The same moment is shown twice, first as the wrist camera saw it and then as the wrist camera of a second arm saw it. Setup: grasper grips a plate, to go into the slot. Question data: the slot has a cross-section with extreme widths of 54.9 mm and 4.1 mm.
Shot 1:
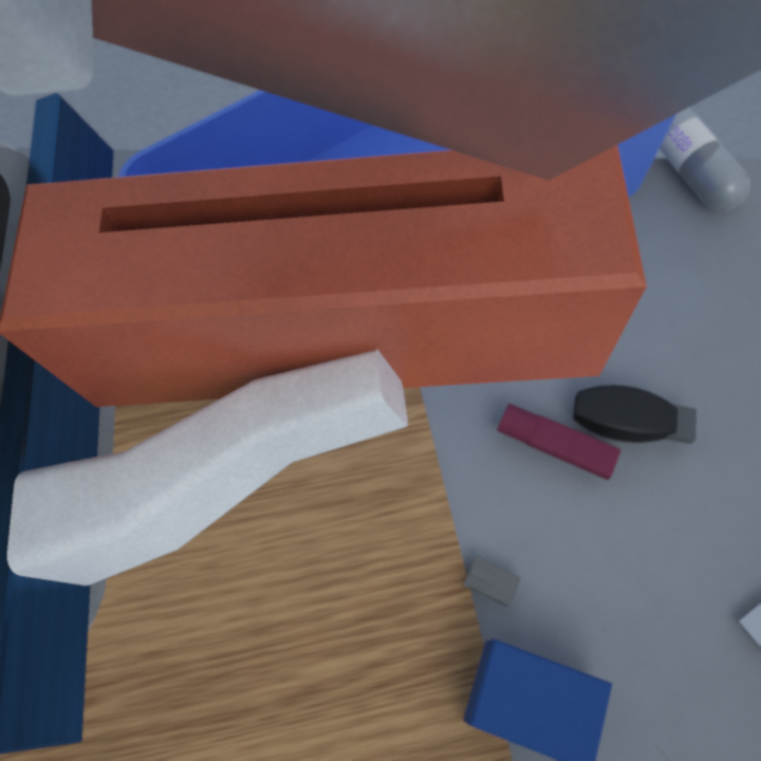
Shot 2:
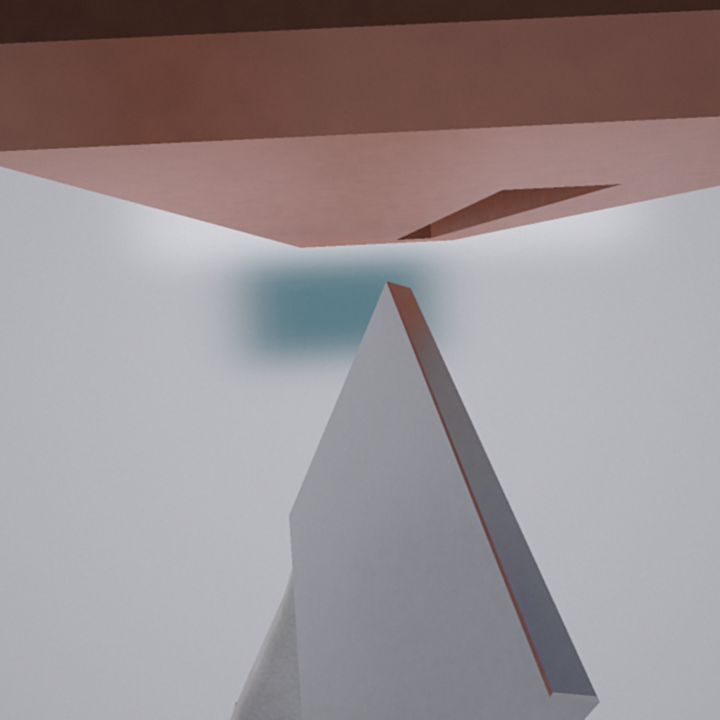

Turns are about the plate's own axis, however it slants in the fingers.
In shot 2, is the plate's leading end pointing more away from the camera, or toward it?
toward
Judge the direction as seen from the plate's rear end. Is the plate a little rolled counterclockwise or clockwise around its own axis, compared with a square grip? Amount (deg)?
clockwise, 15.1°
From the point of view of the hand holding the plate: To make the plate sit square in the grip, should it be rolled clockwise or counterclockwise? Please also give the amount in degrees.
counterclockwise, 15.1°
